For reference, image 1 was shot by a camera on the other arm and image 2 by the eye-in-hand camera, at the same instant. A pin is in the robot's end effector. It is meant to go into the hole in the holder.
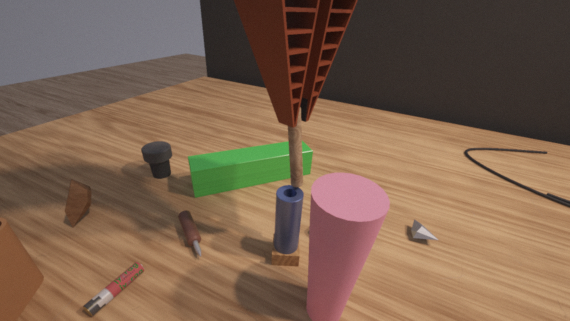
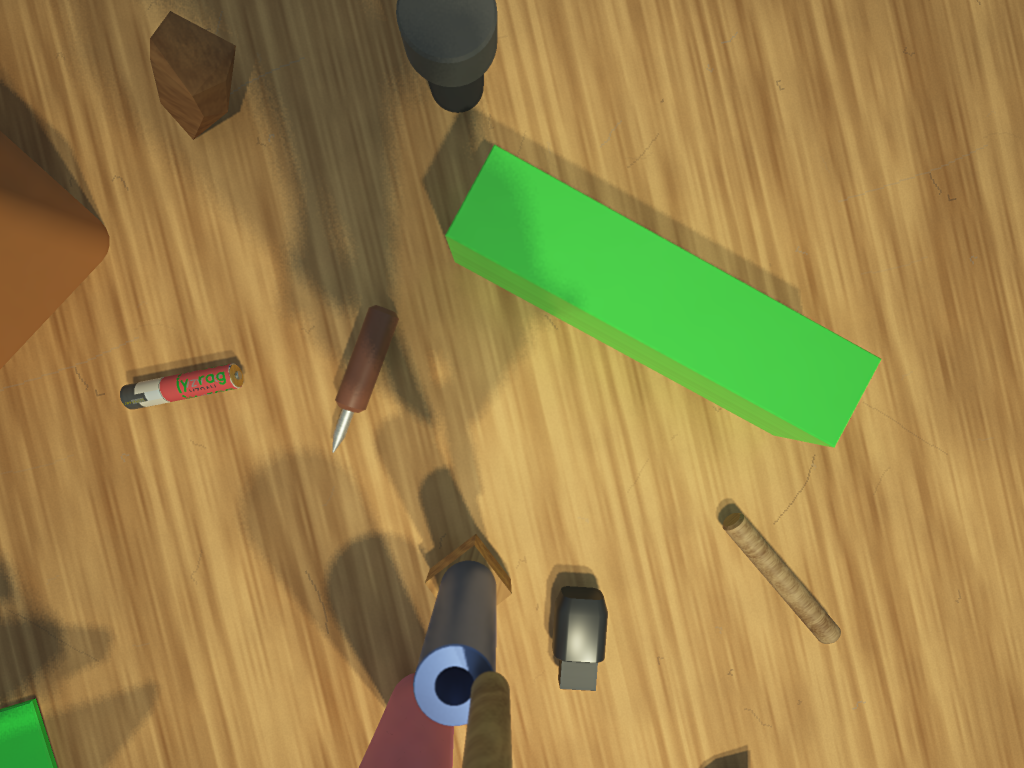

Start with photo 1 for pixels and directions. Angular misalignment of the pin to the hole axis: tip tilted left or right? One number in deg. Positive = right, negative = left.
7
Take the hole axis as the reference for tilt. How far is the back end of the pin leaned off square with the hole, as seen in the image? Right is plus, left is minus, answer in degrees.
-7°
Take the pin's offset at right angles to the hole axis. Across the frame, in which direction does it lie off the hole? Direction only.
right
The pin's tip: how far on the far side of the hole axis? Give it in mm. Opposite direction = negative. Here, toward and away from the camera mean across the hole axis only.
8.4
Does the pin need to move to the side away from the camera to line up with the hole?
No
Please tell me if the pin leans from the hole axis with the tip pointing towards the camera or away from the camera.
Towards
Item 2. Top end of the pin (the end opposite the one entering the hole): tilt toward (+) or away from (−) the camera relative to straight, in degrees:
-4°
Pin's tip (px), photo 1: (297, 184)
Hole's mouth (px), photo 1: (290, 192)
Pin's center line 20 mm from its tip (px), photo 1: (296, 163)
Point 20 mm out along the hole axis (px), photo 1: (291, 172)
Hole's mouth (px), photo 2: (454, 686)
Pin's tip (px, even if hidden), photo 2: (490, 689)
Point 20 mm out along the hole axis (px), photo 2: (446, 742)
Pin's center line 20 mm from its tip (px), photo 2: (488, 735)
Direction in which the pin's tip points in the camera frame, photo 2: [-0.02, 0.12, 0.99]
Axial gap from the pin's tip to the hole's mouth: 2.5 mm
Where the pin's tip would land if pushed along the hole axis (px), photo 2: (490, 683)
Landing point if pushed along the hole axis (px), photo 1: (296, 187)
